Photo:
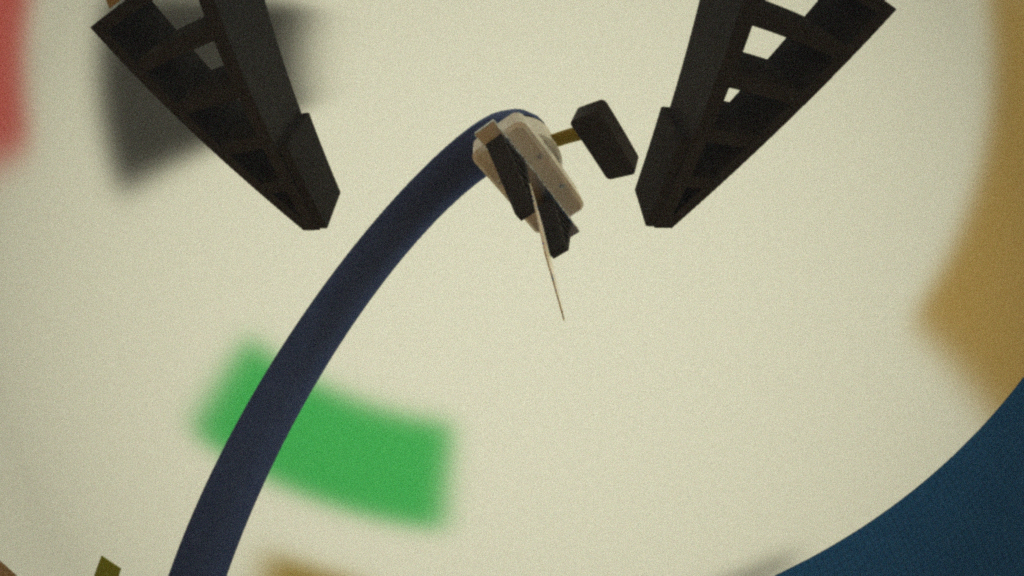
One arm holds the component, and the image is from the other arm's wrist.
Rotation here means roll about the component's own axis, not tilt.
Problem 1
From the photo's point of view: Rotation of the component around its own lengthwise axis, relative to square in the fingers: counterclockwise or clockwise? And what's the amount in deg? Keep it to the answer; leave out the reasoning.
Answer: clockwise, 20 degrees
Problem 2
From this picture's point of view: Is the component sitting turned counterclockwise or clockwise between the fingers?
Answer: clockwise
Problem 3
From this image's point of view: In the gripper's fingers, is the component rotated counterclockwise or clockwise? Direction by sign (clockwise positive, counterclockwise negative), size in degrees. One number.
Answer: 20
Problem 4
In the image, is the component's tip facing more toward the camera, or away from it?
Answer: toward
